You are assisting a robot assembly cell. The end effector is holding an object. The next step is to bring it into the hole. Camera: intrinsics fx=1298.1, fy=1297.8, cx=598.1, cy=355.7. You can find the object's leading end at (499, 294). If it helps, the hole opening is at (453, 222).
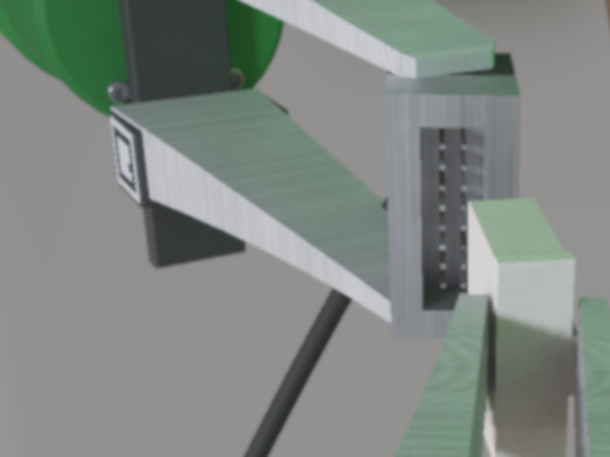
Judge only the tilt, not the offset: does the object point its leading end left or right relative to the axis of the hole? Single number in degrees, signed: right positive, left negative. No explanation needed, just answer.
-7
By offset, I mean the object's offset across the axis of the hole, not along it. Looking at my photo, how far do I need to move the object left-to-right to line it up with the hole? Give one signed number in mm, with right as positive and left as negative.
-5.3 mm
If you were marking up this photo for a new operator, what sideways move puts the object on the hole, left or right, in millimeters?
Left, 5.3 mm
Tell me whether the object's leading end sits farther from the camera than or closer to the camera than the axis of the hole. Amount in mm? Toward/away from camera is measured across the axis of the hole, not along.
farther, 5.3 mm
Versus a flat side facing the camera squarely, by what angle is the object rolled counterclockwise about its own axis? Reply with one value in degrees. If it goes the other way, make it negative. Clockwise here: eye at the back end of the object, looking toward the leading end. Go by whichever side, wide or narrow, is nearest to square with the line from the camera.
-22
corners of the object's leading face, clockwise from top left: (468, 200), (533, 197), (528, 380), (467, 385)
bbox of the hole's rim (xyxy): [419, 127, 486, 310]
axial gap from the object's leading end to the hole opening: 13.8 mm
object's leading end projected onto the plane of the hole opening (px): (494, 253)
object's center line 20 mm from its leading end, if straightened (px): (508, 364)
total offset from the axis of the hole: 7.4 mm
